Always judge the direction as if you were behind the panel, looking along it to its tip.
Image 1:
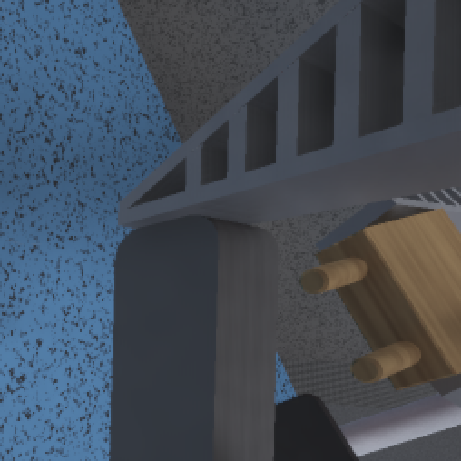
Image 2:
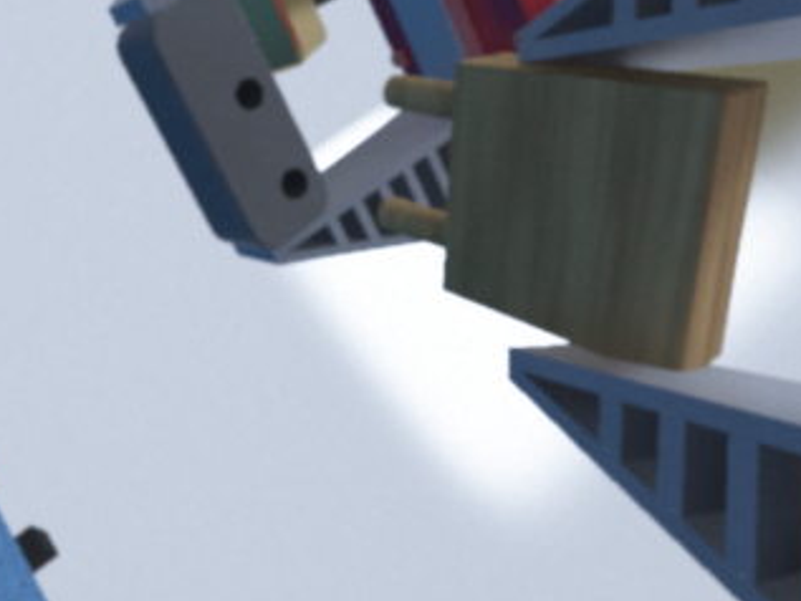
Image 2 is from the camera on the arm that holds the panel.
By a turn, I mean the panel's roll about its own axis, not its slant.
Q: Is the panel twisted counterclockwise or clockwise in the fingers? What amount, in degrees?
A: 14.2° counterclockwise
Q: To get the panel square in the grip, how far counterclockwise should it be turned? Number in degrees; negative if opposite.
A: -14.2
